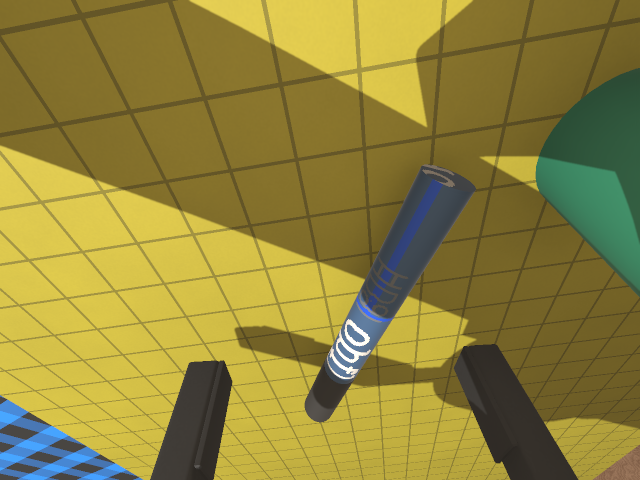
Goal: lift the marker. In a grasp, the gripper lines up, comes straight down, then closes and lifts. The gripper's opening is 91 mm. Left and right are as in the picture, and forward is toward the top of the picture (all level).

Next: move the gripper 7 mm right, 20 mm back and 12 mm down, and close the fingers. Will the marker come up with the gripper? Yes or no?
Yes
